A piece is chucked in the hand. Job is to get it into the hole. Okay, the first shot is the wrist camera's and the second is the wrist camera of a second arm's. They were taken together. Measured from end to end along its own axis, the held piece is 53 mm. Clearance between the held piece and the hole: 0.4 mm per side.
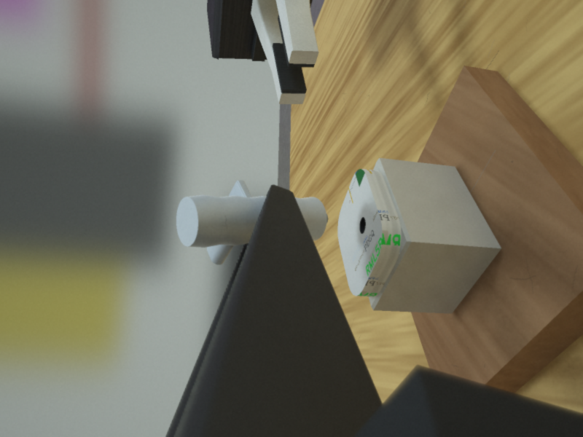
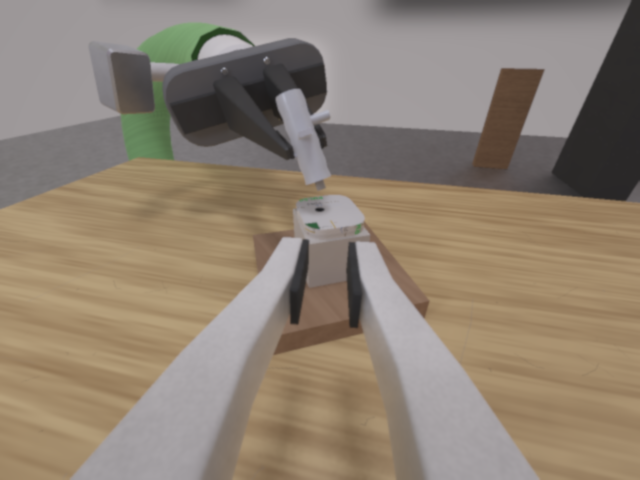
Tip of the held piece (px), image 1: [323, 218]
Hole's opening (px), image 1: [362, 225]
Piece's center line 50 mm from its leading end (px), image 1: [195, 221]
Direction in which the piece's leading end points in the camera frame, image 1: [0.78, -0.02, 0.62]
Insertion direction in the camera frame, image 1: [0.98, 0.08, 0.21]
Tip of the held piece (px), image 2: [321, 189]
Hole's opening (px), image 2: [319, 209]
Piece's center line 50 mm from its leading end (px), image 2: [290, 100]
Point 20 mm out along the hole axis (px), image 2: [319, 178]
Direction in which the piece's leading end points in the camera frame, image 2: [0.33, 0.91, 0.25]
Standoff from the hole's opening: 0.0142 m
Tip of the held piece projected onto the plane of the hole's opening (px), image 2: [321, 211]
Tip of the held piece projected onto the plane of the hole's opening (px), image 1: [360, 221]
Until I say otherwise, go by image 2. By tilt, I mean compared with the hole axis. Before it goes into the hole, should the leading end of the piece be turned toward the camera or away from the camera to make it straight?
away
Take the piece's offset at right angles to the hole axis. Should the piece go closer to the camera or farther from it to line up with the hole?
Farther
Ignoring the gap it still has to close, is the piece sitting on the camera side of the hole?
Yes
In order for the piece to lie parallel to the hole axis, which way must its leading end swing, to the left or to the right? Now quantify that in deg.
Left, 20 deg
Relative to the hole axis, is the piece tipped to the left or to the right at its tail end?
Left
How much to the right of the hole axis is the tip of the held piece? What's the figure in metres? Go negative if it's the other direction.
0.0011
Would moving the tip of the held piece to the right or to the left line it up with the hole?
Left
